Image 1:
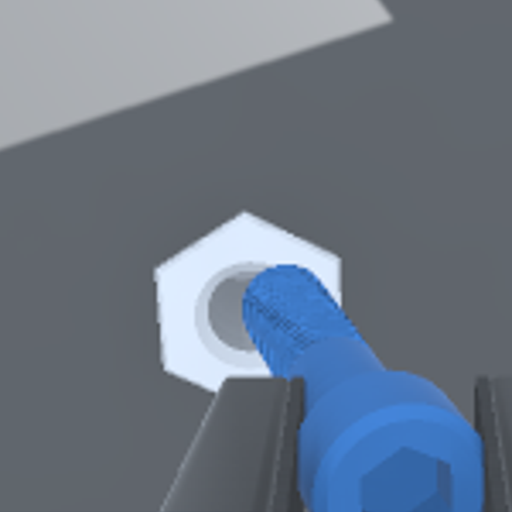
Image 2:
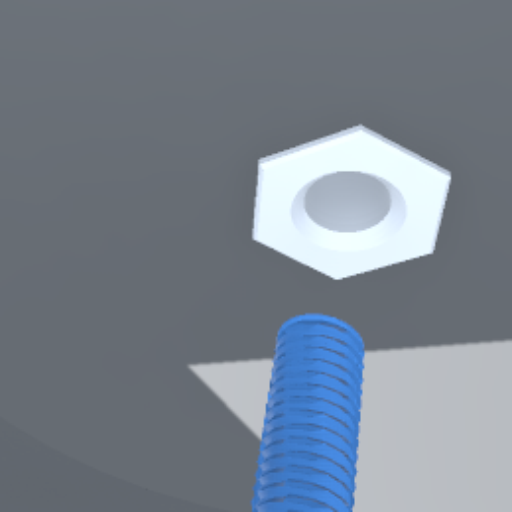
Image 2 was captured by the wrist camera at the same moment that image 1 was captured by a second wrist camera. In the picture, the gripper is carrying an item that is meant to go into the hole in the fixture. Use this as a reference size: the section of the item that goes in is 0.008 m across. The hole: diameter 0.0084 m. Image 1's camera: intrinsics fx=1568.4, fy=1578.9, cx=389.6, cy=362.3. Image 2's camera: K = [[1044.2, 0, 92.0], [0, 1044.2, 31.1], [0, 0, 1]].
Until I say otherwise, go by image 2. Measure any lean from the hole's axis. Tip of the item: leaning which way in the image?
Right

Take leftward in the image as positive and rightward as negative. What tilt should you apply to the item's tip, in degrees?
7.8°

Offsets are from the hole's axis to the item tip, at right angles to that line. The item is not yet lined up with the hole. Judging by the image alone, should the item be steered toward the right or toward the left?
Toward the right

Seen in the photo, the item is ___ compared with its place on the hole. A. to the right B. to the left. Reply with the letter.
B

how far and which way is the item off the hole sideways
3 mm left

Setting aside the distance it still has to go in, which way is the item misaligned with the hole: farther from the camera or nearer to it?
Farther
